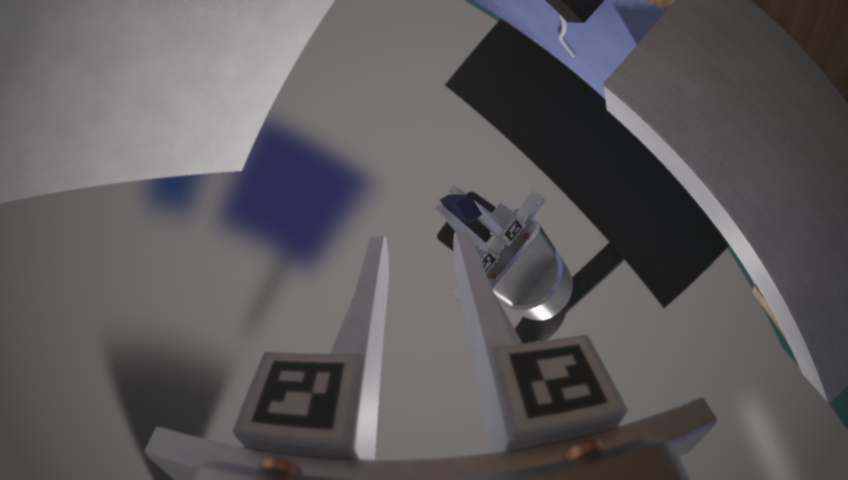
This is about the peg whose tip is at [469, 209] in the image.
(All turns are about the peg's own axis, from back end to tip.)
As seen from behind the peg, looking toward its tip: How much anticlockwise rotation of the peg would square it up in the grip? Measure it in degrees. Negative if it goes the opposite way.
-19
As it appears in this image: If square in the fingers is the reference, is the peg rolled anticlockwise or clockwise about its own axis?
Clockwise
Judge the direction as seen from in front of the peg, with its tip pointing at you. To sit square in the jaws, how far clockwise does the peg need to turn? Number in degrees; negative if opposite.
-19
